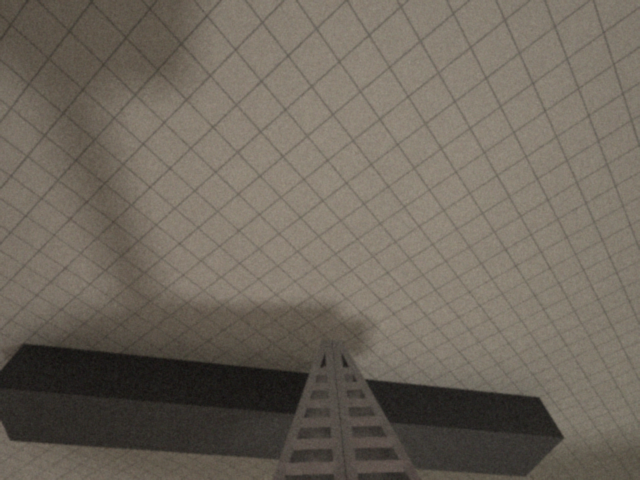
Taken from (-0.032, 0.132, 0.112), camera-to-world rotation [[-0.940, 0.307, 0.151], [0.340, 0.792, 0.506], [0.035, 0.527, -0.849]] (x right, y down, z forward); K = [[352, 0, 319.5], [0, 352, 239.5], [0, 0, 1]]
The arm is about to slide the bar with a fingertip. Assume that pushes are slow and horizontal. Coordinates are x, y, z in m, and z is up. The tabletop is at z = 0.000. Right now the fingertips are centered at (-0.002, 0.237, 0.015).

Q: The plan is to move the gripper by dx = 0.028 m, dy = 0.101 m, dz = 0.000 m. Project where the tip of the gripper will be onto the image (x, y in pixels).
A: (343, 473)

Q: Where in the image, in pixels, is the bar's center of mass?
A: (300, 416)

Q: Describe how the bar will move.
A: It slides, and turns clockwise by about 25° (seen from above).

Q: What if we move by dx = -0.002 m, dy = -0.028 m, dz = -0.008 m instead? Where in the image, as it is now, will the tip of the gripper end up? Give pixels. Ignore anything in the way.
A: (312, 276)
